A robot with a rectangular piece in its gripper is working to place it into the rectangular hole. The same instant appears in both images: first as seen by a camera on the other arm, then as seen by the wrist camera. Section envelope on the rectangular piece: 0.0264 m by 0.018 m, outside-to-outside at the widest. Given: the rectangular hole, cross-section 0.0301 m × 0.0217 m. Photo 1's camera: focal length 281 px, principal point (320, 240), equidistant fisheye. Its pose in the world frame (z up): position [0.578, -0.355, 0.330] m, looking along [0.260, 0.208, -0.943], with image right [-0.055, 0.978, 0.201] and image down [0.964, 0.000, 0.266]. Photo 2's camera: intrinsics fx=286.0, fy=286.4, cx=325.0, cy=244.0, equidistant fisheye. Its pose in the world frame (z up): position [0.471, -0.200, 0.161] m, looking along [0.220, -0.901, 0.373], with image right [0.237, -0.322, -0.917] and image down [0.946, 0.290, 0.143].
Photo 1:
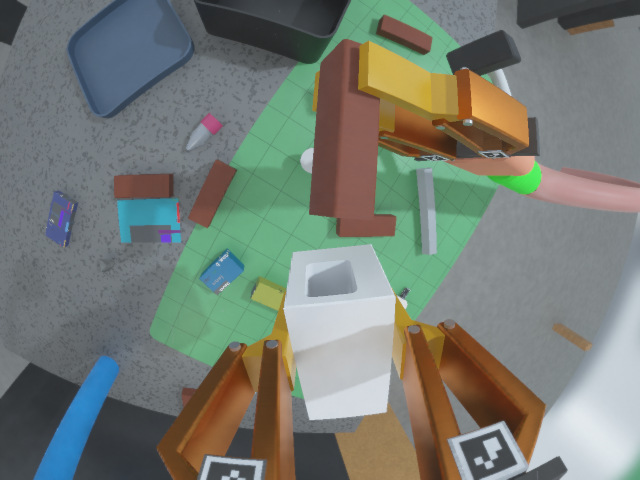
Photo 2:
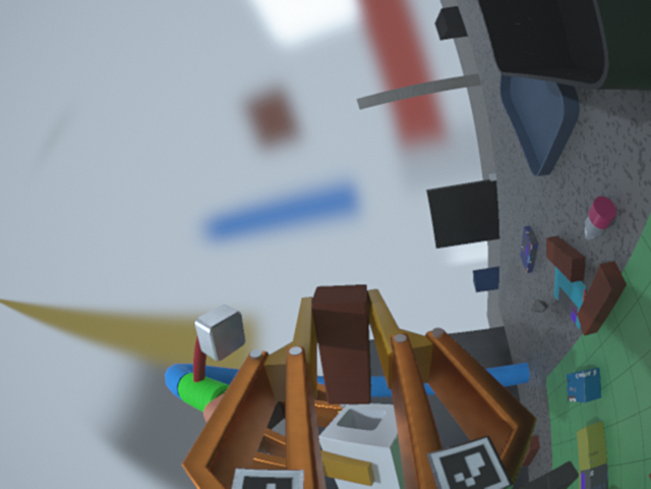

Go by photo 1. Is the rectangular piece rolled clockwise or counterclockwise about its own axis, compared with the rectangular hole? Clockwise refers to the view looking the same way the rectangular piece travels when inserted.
counterclockwise

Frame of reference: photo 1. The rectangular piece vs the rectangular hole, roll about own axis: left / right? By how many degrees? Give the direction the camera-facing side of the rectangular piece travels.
21.8° right

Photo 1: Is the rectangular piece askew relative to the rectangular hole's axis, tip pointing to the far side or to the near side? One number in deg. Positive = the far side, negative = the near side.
-16.5

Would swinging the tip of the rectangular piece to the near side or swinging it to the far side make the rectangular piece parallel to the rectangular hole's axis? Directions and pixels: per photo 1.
far side

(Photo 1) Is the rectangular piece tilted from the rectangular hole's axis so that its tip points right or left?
left

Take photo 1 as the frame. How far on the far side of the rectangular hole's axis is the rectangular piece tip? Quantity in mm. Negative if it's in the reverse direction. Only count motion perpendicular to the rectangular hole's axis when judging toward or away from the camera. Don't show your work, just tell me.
2.0

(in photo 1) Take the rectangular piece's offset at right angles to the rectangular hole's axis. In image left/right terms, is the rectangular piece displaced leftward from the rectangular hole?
No

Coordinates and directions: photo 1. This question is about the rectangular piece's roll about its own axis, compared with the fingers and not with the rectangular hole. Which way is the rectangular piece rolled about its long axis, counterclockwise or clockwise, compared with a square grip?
clockwise
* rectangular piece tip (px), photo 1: (339, 217)
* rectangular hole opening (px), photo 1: (329, 276)
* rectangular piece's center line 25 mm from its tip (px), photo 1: (343, 157)
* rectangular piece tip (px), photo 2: (350, 393)
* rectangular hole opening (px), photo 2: (361, 418)
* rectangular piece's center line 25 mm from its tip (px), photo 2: (347, 366)
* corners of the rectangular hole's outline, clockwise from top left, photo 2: (349, 407), (387, 410), (374, 431), (334, 425)
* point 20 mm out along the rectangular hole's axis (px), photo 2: (354, 396)
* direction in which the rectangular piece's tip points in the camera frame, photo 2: [0.11, 0.94, 0.31]
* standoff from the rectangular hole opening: 26.5 mm
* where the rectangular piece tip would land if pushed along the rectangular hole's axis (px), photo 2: (359, 424)
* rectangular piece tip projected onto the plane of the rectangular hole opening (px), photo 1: (343, 273)
